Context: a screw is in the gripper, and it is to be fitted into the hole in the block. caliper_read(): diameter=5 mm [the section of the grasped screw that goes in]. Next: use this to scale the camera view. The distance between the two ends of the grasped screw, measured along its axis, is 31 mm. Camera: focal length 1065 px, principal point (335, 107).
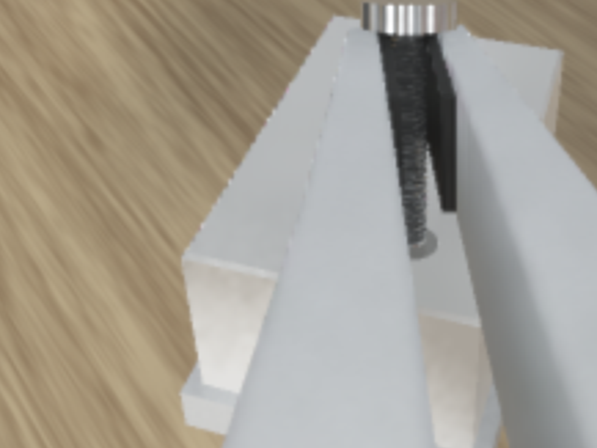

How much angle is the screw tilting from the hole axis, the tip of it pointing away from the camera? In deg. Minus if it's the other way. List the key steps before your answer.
If it were straight, the screw would be seen about 45° from end-on
It's seen about 71° from end-on
Its back end leans 71 - 45 = 26° further from the camera, so its tip points nearer to the camera
So: -26
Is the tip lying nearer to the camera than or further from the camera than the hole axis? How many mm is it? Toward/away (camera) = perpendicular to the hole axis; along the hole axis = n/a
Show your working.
Tip at (407, 241), hole at (414, 242)
Gap along the axis ≈ 2.2 mm
Pushed straight in, it lands at (407, 253)
Its miss has a component of 11.5 px nearer to the camera
Scale that way ≈ 5.47 px/mm
Offset = 11.5 / 5.47 = 2.1 mm
So: nearer, 2.1 mm
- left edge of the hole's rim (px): (390, 241)
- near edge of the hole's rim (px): (414, 259)
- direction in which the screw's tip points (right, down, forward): [0.01, 0.98, 0.21]
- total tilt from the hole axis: 25°
